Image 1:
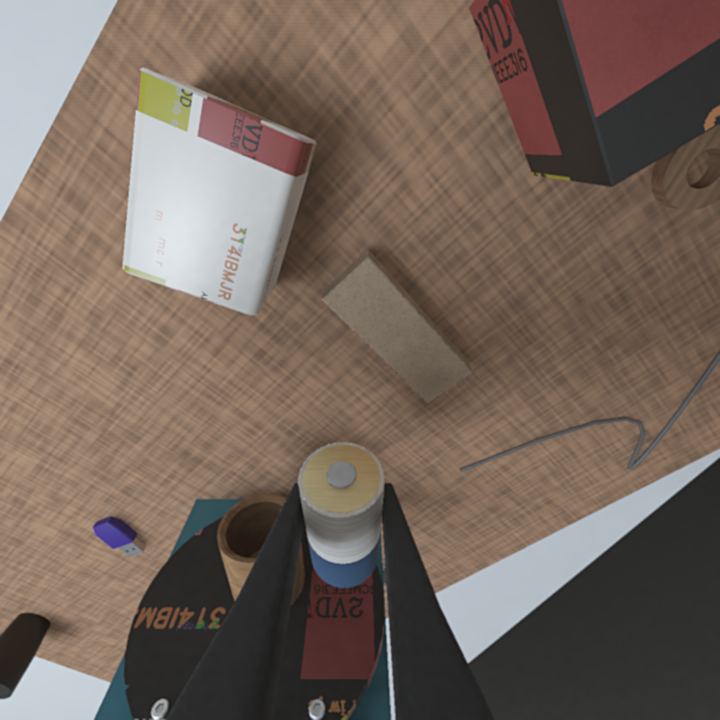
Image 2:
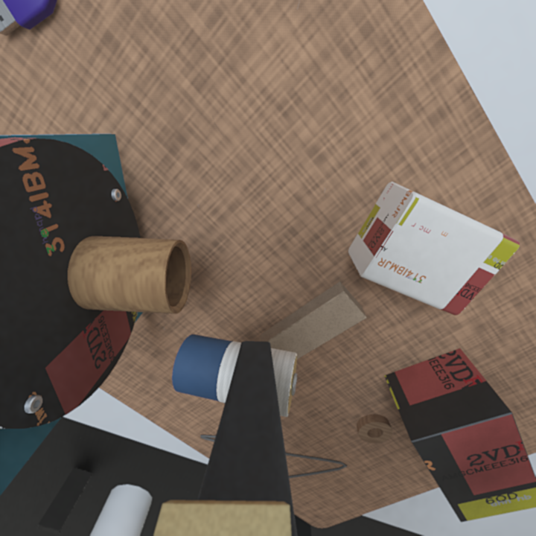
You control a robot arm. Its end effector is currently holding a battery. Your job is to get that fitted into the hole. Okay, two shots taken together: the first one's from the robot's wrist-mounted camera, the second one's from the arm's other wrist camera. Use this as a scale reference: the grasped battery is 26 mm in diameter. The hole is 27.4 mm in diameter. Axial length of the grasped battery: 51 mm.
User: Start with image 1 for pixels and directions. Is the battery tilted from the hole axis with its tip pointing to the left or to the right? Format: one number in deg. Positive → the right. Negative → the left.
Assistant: +2
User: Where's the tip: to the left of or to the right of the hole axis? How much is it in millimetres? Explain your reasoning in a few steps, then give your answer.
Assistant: Tip at (345, 551), hole at (258, 525)
Gap along the axis ≈ 3.9 mm
Pushed straight in, it lands at (345, 557)
Its miss has a component of 82.5 px to the right
Scale that way ≈ 2.52 px/mm
Offset = 82.5 / 2.52 = 32.7 mm
=> Right, 32.7 mm
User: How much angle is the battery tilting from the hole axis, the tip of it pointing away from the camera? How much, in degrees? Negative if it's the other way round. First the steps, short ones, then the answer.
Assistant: Tip at (345, 551)
50 mm back along its center line: (341, 476)
If it were straight, that would be at (342, 453)
The difference has a component of 20.2 px nearer to the camera
At about 2.36 px/mm, that's 20.2 / 2.36 = 8.6 mm
Its back end leans asin(8.6 / 50) = 10° that way, so its tip points further from the camera
=> +10
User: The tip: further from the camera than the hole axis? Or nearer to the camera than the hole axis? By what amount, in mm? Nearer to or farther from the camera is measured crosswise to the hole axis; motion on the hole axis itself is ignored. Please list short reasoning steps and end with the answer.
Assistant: Image 1: tip at (345, 551), hole at (258, 525)
Image 2: tip at (186, 362), hole at (179, 276)
Let g be the gap along the axis, d the offset away from image 1's camera, and s the offset to the right in image 1
s ≈ 32.7 mm
In image 1 it looks -18.7 mm out along the axis: 0.63 g + 0.77 d - 0.11 s = -18.7
In image 2 it looks 5.4 mm out along the axis: 0.94 g + 0.25 d + 0.23 s = 5.4
Solving: g = 3.8 mm, d = -22.7 mm
=> Nearer, 22.7 mm
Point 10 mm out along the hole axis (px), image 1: (255, 509)
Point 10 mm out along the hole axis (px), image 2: (201, 277)
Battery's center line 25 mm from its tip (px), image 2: (237, 372)
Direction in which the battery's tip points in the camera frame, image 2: [-0.97, -0.12, 0.19]
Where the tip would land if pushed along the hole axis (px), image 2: (178, 361)
